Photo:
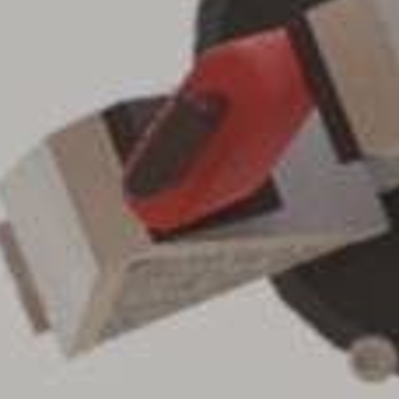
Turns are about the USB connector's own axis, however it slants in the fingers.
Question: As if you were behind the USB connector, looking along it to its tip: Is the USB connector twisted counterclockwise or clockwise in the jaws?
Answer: clockwise
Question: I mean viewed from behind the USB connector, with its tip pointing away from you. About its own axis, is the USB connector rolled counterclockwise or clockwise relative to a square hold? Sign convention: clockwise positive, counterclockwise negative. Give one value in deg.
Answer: 31
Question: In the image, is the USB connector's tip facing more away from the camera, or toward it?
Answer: toward
